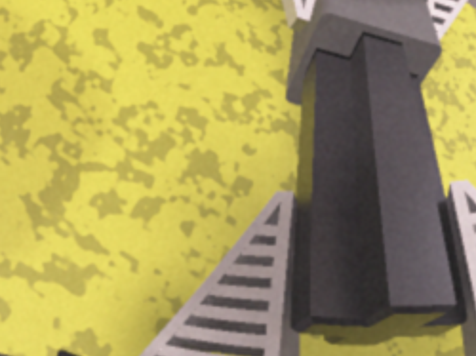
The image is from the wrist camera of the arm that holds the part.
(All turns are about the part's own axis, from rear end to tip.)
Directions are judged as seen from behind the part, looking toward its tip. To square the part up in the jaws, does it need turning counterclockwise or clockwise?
Counterclockwise
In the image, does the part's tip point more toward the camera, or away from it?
Away
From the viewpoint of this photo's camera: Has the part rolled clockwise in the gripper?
Yes
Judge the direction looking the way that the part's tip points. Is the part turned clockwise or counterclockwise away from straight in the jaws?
Clockwise
